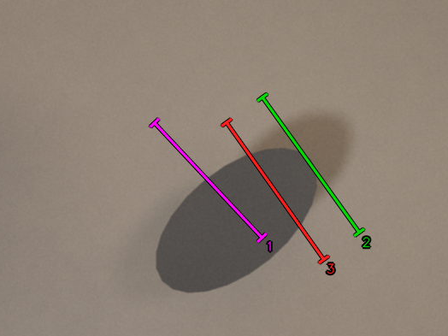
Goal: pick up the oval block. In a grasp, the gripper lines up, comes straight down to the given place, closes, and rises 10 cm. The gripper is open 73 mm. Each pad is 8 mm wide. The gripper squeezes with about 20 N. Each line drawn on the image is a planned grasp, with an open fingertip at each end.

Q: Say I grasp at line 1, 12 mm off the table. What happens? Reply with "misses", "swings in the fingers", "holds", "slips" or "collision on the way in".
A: collision on the way in
